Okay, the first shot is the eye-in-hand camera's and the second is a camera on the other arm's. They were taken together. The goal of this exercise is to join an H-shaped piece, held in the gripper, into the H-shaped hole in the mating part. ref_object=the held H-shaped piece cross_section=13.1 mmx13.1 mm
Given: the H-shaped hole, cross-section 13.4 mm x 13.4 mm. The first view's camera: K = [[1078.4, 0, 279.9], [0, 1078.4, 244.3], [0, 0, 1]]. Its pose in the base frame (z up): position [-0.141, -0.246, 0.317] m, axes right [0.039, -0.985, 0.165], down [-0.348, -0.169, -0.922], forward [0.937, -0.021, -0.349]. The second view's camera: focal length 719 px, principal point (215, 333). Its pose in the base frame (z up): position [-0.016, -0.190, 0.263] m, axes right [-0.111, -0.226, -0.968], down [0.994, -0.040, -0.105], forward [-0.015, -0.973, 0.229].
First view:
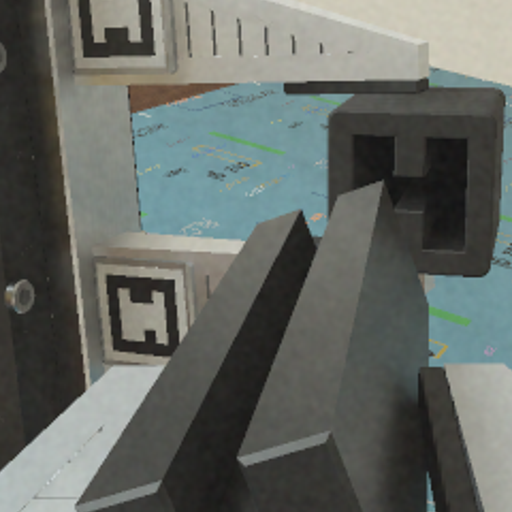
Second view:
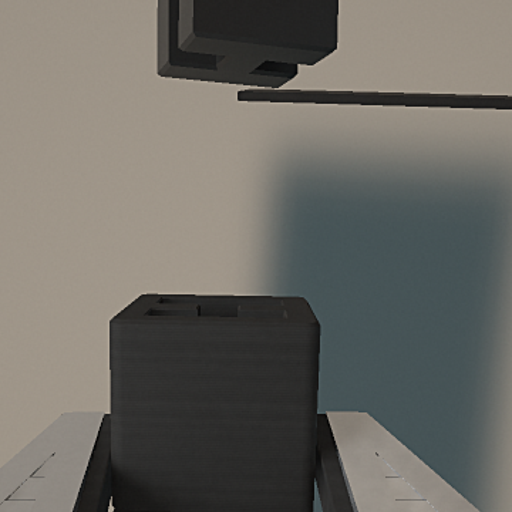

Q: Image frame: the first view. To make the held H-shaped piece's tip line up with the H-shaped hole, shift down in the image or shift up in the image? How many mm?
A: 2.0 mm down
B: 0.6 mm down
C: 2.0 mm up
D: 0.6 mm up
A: C

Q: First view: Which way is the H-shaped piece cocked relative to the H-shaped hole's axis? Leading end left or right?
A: Left

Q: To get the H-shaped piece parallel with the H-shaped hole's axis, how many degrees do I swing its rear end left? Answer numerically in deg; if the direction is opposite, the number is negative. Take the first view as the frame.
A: 6

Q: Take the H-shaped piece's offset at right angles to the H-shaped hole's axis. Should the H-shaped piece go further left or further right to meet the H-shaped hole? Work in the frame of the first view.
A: right

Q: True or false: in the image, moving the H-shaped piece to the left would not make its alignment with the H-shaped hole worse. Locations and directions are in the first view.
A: False

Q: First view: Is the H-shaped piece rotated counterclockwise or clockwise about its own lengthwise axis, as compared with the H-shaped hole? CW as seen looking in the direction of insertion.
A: Counterclockwise

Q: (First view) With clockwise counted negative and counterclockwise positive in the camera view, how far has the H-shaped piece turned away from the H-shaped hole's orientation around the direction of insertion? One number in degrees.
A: +21°

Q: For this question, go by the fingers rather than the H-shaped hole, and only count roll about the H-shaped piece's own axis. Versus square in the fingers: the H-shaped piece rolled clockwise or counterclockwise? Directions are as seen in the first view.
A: Counterclockwise
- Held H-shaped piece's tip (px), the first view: (343, 262)
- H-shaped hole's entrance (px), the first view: (408, 194)
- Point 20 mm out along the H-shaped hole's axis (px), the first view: (383, 236)
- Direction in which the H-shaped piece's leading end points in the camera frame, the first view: [0.13, -0.26, 0.96]
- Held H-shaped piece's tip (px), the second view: (241, 65)
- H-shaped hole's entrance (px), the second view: (218, 306)
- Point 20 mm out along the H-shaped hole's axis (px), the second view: (221, 106)
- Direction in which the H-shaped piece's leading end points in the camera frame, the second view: [-0.01, 1.00, 0.07]
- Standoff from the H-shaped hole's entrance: 23.3 mm
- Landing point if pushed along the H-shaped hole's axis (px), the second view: (237, 311)
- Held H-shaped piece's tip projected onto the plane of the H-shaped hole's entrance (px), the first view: (379, 209)

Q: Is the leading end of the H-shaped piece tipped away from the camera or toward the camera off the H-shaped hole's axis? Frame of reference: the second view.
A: Toward

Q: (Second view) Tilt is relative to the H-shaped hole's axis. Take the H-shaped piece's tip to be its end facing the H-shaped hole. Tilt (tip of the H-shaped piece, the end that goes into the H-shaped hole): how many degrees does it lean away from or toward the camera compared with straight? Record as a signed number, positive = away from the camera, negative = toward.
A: -6°
